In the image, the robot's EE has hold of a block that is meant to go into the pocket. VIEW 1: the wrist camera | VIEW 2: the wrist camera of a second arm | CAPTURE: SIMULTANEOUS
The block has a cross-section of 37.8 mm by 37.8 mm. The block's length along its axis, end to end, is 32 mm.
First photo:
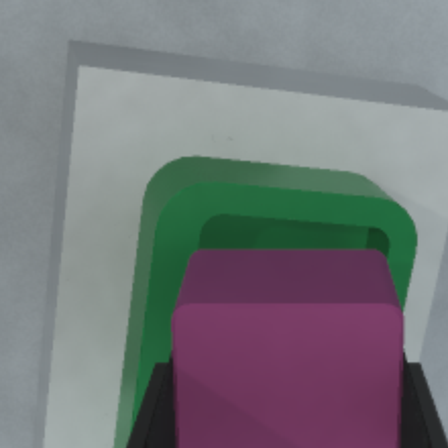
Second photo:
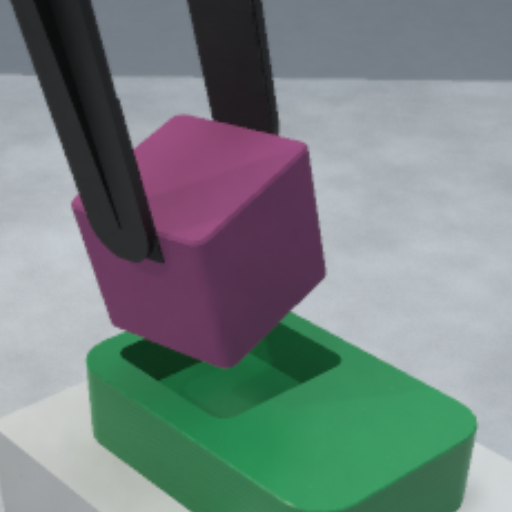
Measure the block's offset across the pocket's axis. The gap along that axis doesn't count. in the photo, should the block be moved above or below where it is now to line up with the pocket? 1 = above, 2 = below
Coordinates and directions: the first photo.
2
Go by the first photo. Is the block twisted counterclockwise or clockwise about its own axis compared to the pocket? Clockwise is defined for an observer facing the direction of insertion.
Counterclockwise
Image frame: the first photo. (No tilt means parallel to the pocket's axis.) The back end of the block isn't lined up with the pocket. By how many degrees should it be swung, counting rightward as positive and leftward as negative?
+14.1°
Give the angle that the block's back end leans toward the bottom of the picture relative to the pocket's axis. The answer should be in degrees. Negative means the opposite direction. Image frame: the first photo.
-3.0
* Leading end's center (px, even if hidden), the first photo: [287, 341]
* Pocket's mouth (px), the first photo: [285, 312]
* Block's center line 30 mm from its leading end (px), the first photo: [287, 406]
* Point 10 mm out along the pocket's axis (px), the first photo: [296, 331]
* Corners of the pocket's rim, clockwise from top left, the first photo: [203, 212], [393, 228], [358, 402], [177, 396]
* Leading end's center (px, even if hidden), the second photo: [218, 299]
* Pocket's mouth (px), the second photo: [230, 356]
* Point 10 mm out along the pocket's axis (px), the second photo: [230, 318]
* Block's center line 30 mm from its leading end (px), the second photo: [190, 183]
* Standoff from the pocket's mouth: 16.1 mm
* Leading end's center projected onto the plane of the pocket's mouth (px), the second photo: [218, 360]
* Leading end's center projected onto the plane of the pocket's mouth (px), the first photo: [269, 310]
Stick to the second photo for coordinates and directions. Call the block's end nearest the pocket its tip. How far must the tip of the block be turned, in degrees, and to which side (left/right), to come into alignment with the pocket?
11.2 degrees, left
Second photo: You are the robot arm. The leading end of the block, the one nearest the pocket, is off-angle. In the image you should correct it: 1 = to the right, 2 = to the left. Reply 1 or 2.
2
